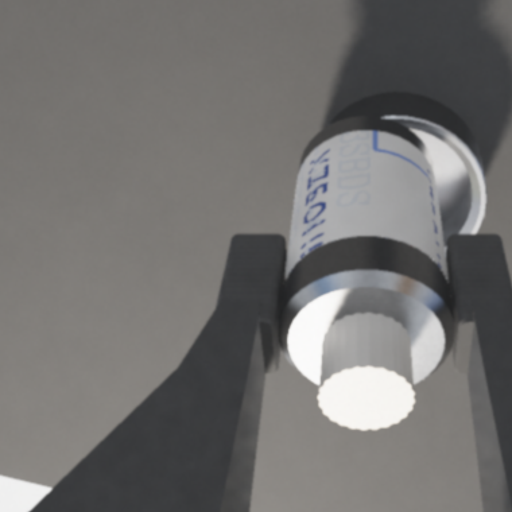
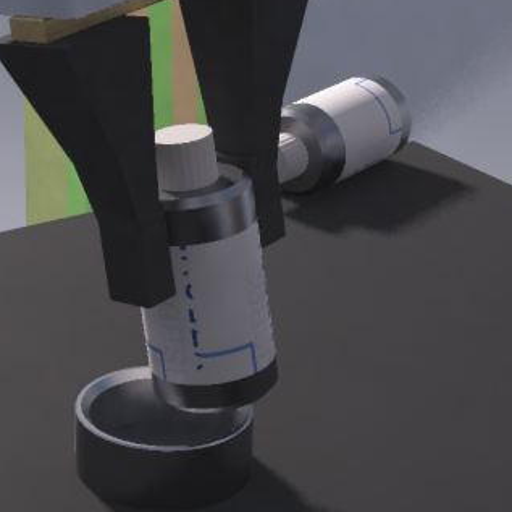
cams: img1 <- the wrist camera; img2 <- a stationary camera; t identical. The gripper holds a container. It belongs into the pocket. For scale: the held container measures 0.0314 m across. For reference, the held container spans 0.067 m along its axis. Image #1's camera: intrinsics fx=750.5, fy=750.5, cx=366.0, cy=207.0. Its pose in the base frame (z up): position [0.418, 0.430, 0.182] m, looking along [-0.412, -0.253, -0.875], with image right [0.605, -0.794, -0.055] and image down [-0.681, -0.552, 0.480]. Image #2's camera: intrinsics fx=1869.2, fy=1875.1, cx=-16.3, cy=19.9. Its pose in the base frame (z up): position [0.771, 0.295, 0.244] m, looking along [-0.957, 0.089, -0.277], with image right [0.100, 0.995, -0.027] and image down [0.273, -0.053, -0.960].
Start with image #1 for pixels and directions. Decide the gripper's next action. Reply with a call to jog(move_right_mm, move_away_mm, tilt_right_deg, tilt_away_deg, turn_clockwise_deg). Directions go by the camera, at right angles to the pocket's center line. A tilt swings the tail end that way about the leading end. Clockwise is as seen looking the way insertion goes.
jog(7.7, 11.0, -4, -8, 0)
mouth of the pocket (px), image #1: (395,201)
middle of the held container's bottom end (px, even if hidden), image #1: (366,170)
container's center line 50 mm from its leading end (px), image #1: (366,323)
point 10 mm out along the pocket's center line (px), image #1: (394,221)
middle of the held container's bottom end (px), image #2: (216,388)
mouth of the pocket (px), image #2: (163,405)
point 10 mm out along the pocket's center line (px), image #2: (163,369)
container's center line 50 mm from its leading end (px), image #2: (189,200)
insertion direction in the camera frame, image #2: [0.03, 0.96, 0.28]
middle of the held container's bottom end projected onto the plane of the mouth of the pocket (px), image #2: (216,410)
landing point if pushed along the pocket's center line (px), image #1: (367,159)

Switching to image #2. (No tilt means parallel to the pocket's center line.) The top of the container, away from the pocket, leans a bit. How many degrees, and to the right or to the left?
8° to the left

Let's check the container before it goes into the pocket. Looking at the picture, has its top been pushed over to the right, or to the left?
Left
